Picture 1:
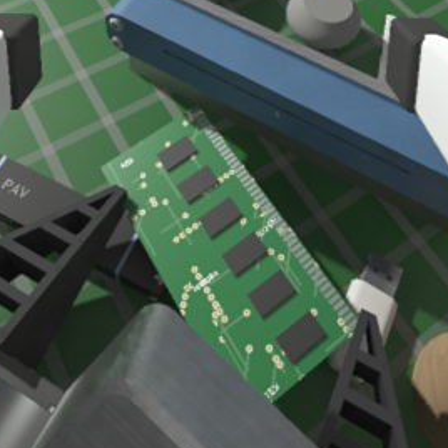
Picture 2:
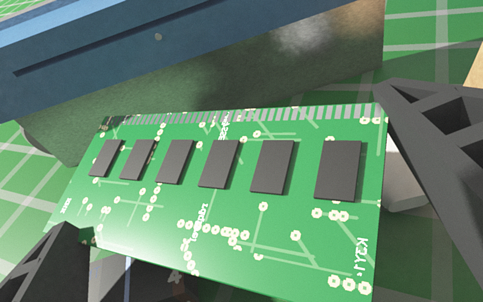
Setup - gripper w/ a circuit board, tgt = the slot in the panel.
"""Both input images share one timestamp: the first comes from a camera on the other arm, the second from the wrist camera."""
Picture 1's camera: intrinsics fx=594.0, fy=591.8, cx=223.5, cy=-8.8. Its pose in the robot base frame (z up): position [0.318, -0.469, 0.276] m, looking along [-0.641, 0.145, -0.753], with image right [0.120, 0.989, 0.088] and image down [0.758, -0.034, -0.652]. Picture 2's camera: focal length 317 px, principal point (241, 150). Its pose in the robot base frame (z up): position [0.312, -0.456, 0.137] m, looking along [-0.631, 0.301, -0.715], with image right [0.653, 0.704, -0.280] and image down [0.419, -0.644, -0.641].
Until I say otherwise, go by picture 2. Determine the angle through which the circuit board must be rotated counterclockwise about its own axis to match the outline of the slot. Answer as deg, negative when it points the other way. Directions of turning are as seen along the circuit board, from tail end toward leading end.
-9

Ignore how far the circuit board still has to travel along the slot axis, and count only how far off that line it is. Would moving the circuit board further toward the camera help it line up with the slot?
Yes

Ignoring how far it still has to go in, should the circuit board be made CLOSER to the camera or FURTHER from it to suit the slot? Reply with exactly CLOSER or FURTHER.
CLOSER

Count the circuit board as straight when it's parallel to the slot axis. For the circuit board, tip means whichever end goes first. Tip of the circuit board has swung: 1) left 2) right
2

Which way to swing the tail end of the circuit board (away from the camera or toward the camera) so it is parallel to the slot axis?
Toward

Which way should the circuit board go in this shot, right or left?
It should go left.

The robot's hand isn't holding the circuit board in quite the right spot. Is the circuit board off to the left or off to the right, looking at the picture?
It's off to the right.
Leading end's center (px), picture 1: (269, 201)
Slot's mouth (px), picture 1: (280, 109)
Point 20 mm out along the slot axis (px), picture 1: (254, 157)
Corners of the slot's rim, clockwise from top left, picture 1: (168, 51), (405, 169), (403, 172), (168, 55)
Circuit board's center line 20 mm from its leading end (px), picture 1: (219, 237)
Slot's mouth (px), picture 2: (152, 24)
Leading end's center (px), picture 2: (211, 112)
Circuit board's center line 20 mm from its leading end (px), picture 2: (187, 177)
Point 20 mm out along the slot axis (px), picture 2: (147, 60)
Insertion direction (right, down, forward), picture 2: [-0.14, -0.71, 0.69]
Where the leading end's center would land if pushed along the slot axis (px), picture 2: (207, 70)
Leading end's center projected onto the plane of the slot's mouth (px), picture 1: (295, 148)

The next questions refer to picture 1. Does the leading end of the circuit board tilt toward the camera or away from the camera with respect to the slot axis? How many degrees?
14° toward

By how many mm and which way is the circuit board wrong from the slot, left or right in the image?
10.5 mm right
